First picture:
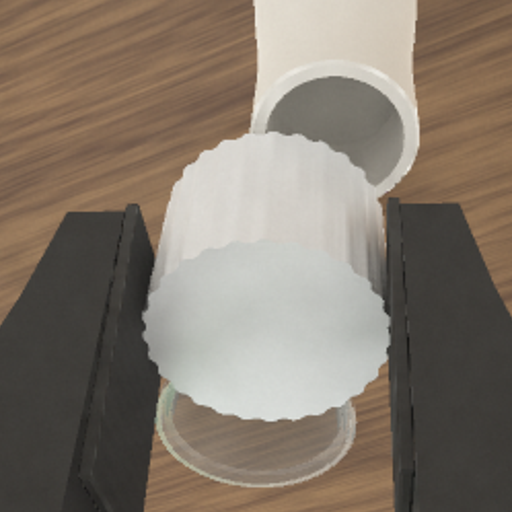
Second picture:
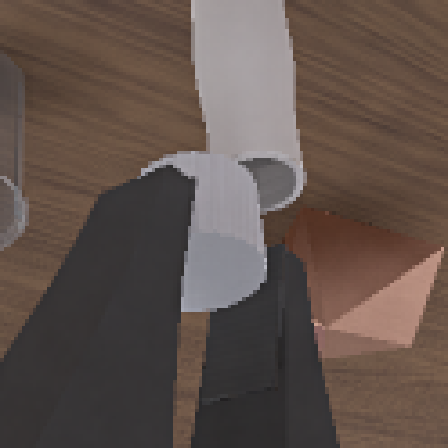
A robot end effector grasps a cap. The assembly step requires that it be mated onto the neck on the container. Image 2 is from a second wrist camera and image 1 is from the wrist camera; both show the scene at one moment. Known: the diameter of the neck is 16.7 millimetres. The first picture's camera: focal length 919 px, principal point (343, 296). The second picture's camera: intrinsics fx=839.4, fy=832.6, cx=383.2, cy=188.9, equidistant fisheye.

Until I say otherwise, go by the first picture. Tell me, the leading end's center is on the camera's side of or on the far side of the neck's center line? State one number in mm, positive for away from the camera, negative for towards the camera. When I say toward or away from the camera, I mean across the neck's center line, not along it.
10.2
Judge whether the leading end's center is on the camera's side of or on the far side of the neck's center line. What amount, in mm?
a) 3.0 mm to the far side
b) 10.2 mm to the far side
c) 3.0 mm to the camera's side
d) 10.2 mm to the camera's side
b
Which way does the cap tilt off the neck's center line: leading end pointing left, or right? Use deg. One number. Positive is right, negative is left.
0
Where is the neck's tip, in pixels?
(334, 140)
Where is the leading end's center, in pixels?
(275, 225)
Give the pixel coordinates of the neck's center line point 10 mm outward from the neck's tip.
(334, 198)
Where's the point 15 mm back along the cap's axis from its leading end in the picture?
(268, 322)
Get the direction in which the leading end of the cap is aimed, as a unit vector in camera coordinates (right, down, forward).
[-0.01, -0.65, 0.76]
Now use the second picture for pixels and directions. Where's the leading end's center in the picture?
(193, 195)
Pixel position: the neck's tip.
(258, 184)
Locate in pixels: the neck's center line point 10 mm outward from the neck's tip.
(264, 228)
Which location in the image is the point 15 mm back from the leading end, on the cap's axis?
(198, 264)
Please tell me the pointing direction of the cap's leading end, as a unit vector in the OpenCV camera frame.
[-0.20, -0.75, 0.64]
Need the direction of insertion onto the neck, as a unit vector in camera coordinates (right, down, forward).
[-0.19, -0.74, 0.64]
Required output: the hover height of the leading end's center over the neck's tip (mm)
0.8 mm
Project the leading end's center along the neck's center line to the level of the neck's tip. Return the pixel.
(193, 192)
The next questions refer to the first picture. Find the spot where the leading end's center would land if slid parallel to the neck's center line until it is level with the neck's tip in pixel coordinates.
(276, 221)
